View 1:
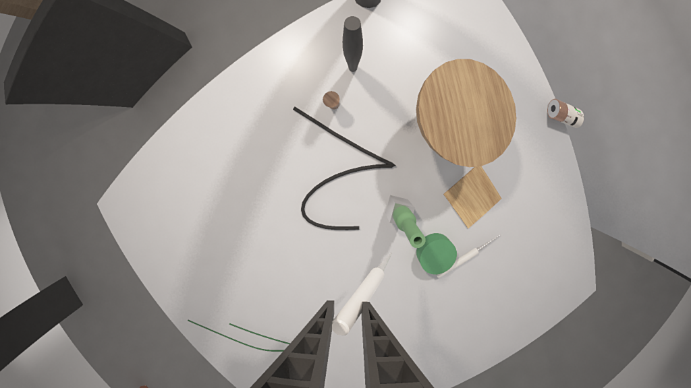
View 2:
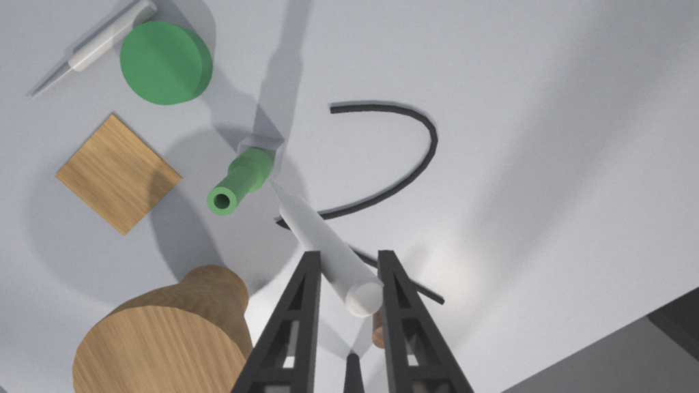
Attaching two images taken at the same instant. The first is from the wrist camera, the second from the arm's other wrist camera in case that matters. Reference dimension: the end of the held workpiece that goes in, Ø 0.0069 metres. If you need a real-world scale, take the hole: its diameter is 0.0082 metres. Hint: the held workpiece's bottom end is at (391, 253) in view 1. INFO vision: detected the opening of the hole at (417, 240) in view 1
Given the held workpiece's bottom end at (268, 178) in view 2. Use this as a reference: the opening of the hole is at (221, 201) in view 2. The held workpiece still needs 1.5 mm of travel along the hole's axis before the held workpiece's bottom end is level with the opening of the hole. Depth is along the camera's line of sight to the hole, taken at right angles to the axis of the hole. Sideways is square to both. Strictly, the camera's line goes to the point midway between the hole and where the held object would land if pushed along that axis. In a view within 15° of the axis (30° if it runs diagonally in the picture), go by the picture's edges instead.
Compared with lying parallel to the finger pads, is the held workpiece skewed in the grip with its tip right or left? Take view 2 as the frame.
left
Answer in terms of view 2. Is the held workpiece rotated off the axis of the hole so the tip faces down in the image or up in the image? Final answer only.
up
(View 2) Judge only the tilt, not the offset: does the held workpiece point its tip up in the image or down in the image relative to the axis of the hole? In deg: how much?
up, 2°
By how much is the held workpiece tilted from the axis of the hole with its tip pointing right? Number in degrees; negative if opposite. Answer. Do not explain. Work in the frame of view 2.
-21
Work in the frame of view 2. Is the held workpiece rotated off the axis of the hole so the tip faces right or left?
left
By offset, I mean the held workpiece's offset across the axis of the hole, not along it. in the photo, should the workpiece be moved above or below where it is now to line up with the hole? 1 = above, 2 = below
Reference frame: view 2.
2
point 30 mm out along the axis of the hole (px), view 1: (425, 253)
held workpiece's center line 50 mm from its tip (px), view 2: (295, 210)
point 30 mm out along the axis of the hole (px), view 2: (203, 221)
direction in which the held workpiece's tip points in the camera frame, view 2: [-0.37, -0.28, 0.89]
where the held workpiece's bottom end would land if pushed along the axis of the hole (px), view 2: (269, 177)
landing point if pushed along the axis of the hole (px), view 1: (391, 252)
